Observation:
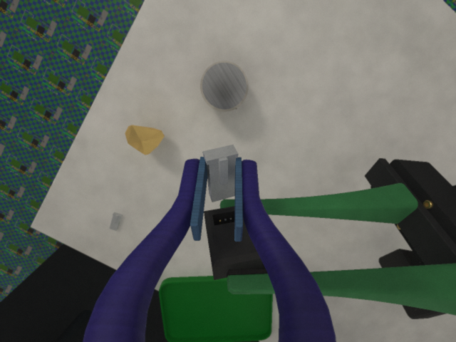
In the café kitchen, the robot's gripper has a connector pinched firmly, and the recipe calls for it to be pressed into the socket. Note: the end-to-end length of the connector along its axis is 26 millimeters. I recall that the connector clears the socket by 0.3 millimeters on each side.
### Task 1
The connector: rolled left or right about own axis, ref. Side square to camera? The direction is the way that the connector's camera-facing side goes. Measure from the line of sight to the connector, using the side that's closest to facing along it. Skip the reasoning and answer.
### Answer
Right

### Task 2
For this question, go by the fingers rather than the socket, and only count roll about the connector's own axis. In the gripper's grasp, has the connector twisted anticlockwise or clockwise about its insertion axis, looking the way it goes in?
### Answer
Anticlockwise

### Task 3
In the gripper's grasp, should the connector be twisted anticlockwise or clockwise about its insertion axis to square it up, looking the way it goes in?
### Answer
Clockwise

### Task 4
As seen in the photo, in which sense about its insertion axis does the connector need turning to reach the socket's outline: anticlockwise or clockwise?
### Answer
clockwise

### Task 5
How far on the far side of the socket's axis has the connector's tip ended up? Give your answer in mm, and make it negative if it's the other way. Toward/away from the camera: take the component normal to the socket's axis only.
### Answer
6

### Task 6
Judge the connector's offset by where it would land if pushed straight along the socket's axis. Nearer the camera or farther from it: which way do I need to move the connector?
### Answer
Nearer the camera.

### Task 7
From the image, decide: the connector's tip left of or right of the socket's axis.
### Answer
Left

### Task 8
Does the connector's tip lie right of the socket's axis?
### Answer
No

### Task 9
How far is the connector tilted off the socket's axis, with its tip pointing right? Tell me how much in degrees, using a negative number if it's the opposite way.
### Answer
0.1
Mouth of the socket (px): (225, 218)
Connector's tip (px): (221, 195)
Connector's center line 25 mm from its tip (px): (220, 154)
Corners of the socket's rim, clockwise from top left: (212, 214), (236, 210), (238, 221), (214, 225)
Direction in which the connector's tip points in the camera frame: [0.00, 0.69, 0.72]
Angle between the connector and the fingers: 90.3°
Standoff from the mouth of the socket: 9 mm
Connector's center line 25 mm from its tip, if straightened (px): (220, 154)
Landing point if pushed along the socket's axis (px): (222, 206)
